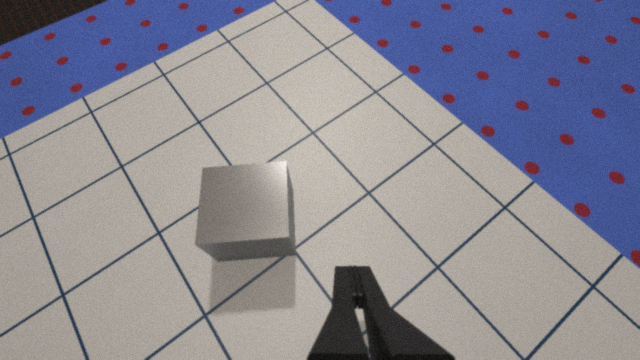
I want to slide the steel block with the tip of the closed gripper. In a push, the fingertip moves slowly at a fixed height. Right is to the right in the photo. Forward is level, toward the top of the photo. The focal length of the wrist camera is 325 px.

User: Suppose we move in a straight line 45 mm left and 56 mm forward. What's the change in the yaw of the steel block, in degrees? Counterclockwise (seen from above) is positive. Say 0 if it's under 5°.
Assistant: 22
